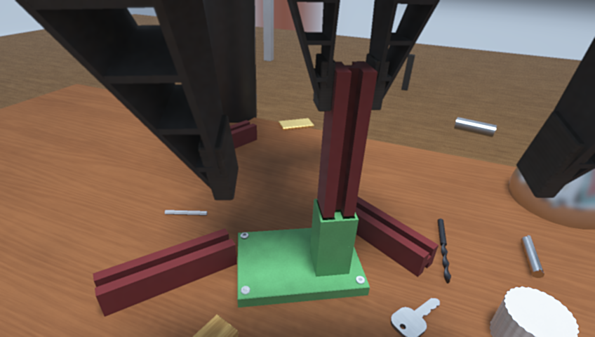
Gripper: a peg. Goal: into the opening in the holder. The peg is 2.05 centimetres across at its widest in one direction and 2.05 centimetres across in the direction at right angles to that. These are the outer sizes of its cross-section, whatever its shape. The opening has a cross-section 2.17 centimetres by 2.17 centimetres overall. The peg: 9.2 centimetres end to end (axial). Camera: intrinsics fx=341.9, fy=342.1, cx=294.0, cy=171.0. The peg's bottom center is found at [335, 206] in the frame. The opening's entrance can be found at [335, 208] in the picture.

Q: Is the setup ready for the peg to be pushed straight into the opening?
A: Yes. It's lined up and straight, so push it straight in.

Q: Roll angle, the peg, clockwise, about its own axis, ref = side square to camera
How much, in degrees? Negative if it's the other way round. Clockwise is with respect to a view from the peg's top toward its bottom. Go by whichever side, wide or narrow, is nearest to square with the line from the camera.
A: -18
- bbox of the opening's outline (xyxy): [316, 198, 354, 220]
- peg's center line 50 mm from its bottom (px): [343, 138]
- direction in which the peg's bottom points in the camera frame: [-0.03, 0.85, 0.53]
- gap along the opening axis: 1.9 mm
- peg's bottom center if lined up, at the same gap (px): [335, 206]
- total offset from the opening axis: 0.2 mm
